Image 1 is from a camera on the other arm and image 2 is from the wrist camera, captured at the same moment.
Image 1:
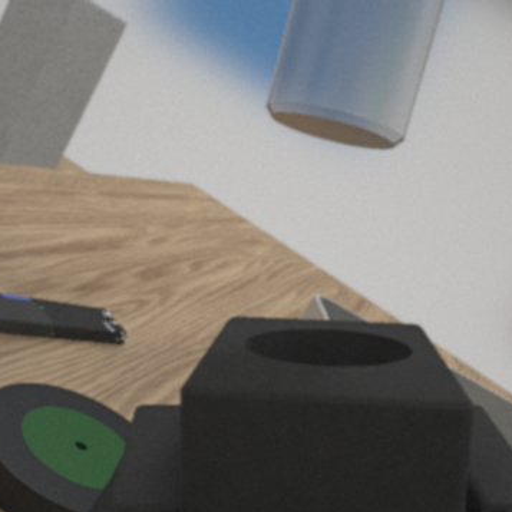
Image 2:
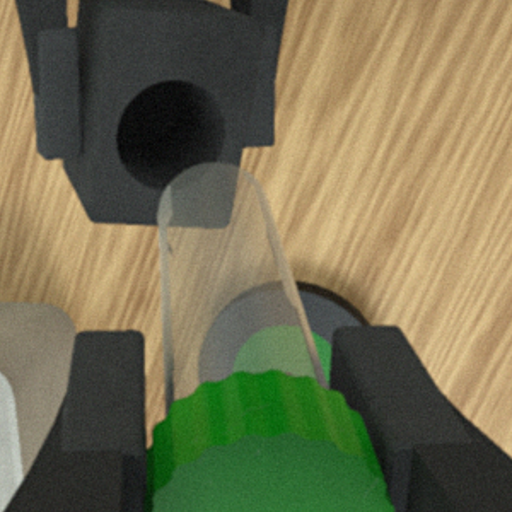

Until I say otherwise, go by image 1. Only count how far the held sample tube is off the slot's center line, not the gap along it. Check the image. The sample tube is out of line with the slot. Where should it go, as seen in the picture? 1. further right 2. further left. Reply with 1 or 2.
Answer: 1

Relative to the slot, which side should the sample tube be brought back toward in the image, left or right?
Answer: Right

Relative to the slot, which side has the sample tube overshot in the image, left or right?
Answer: Left

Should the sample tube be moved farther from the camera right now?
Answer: No

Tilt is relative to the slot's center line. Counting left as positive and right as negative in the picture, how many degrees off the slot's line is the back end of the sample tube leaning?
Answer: -13°

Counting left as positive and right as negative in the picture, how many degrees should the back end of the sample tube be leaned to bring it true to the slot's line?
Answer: 13°

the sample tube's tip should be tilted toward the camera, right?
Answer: no

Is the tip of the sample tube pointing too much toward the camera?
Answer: Yes
